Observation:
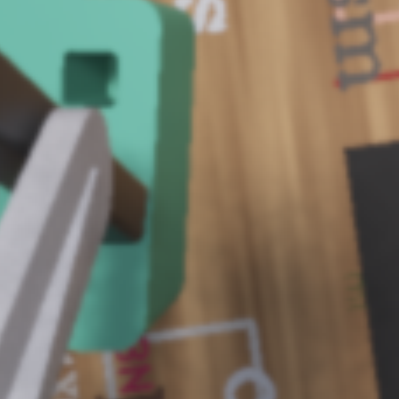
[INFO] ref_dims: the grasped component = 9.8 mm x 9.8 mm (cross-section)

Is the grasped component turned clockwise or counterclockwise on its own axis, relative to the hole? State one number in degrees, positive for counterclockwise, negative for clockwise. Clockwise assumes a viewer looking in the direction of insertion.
2
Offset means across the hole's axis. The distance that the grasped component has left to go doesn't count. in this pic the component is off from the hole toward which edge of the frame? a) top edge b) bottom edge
b
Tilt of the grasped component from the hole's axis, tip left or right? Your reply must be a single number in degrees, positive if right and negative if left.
4
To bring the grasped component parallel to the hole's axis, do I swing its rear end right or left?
Right
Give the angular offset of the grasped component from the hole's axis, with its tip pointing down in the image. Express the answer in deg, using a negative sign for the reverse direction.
21
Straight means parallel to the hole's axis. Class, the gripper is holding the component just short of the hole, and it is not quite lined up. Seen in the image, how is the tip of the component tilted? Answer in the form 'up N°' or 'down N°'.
down 21°
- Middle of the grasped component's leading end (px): (116, 213)
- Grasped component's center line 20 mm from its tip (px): (75, 181)
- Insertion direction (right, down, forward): [0.00, 0.07, 1.00]
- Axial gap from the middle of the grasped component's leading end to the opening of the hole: 17.6 mm
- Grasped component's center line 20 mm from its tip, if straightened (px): (80, 232)
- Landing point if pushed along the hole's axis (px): (141, 199)
